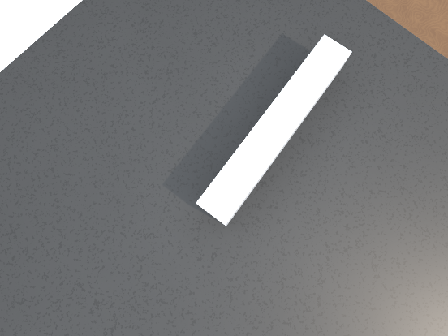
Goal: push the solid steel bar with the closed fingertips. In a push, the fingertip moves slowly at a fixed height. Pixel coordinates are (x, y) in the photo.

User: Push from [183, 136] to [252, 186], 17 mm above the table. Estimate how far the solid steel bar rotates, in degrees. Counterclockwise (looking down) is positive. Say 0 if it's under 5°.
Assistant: 22

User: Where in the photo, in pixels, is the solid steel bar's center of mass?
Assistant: [275, 129]

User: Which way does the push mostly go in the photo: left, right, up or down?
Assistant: right
